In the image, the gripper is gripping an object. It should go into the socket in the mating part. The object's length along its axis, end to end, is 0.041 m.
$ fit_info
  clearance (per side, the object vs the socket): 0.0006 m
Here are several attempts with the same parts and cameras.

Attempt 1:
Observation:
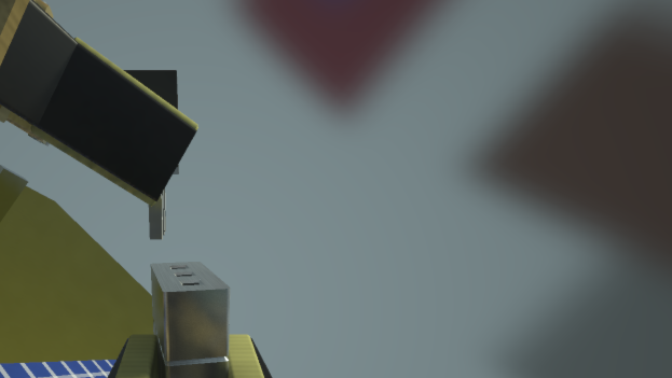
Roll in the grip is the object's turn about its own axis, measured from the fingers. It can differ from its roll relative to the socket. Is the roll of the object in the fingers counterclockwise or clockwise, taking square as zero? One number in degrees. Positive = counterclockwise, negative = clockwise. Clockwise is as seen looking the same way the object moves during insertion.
-9
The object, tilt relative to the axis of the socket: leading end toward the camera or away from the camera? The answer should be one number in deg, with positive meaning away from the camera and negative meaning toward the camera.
0
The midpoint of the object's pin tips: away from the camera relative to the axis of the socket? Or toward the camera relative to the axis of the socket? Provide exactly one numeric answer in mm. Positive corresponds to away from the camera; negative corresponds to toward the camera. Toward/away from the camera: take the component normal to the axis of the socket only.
4.1
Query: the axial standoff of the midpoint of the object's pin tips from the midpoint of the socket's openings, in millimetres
12.0 mm

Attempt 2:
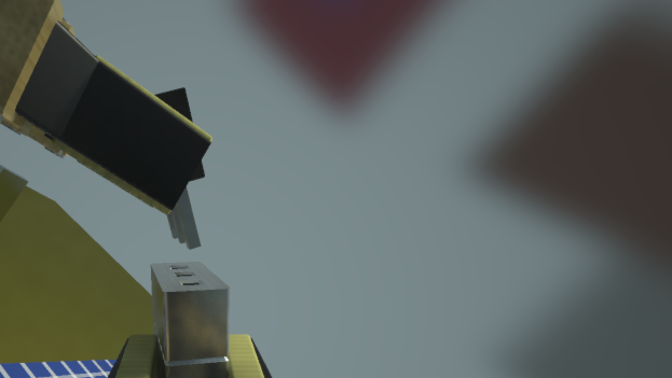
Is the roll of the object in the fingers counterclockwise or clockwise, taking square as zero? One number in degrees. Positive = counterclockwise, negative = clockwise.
3
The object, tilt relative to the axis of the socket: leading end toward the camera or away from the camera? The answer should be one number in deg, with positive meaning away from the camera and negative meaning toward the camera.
4
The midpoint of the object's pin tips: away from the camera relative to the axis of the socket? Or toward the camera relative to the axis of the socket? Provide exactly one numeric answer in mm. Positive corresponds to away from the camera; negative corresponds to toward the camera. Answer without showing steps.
8.4
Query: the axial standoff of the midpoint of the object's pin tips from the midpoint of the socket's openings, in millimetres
9.2 mm

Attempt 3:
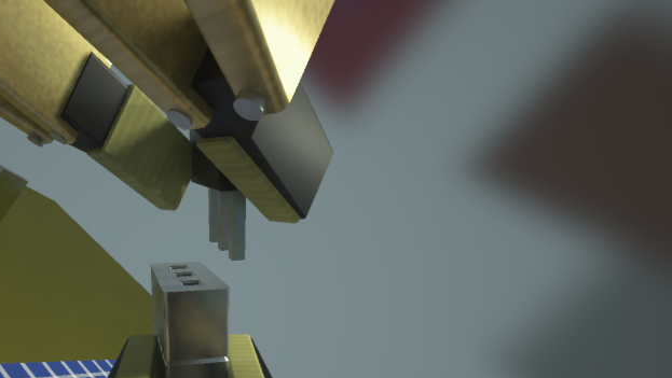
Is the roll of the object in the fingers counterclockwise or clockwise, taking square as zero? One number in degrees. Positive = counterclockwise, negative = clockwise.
-32
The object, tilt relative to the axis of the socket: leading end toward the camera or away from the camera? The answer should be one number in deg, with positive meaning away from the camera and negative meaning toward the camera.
5
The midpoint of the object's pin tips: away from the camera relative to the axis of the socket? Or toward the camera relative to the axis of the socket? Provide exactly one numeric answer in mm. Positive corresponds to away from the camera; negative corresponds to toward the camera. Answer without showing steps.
-0.4
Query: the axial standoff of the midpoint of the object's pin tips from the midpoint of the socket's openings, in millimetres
7.9 mm

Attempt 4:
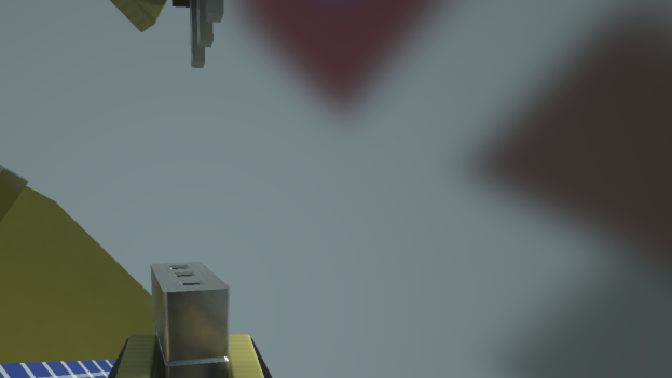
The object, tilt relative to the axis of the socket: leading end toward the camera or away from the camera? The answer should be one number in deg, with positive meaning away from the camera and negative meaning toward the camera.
-8
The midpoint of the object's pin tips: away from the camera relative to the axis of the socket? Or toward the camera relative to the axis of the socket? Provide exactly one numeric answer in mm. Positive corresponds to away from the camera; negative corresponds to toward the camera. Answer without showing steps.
0.7
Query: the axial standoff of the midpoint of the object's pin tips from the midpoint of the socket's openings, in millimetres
62.6 mm

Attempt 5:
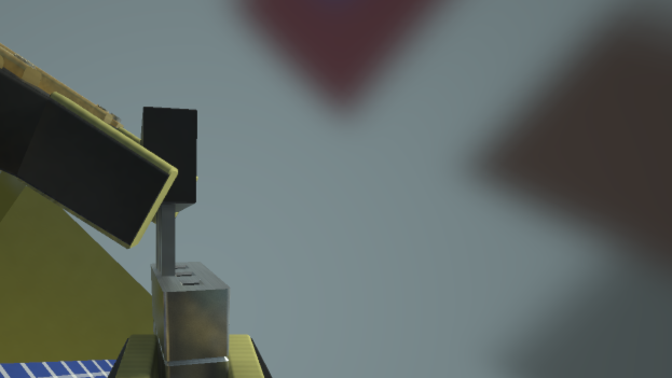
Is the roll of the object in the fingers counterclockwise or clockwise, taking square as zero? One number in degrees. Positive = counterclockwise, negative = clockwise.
15
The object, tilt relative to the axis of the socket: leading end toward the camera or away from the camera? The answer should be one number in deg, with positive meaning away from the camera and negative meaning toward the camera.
-6
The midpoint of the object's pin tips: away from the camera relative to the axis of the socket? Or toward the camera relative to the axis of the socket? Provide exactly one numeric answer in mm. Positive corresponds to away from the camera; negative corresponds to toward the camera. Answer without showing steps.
-3.3
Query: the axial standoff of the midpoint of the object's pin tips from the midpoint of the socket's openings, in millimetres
1.7 mm

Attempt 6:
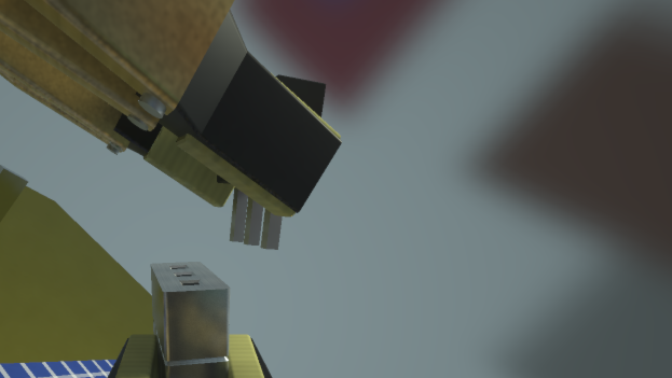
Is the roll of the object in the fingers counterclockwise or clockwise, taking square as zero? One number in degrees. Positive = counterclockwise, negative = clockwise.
0
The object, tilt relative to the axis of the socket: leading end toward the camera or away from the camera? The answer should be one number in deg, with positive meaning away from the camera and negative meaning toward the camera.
-4
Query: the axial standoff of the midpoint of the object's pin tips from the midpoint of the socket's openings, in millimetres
9.0 mm

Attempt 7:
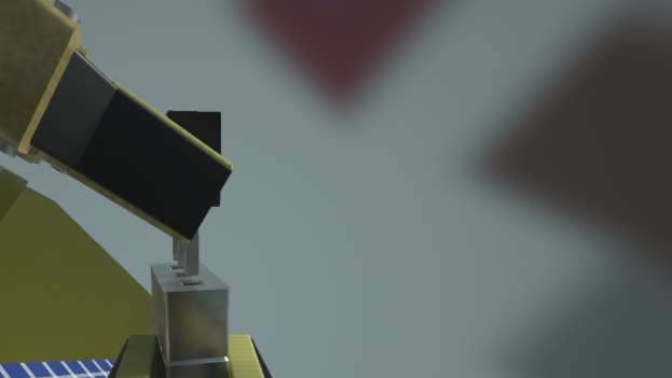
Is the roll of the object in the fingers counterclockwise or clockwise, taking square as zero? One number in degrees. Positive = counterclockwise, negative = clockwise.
0
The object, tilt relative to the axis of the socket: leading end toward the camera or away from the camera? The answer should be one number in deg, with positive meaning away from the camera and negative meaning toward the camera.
0
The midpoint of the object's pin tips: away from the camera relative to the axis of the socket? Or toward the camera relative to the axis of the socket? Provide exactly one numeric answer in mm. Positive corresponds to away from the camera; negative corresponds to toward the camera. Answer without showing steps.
0.0
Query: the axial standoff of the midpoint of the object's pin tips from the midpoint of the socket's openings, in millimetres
2.4 mm

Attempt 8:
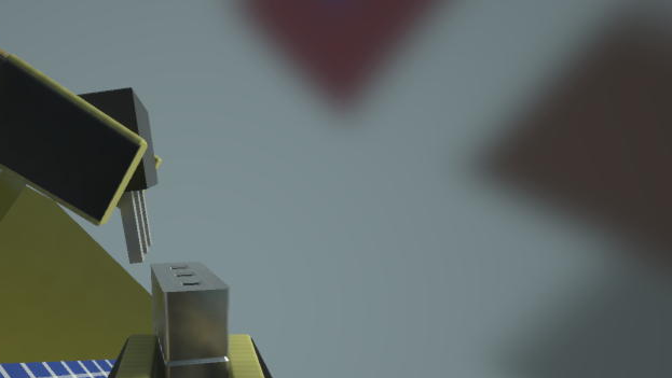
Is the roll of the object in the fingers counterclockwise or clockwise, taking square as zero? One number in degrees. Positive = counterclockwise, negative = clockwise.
0
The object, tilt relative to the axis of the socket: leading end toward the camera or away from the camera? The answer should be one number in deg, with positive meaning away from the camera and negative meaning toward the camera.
2
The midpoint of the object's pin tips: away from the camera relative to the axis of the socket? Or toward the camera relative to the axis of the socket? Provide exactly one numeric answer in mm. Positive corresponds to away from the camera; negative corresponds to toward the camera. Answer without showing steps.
-0.9
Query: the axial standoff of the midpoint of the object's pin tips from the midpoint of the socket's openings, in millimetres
7.2 mm
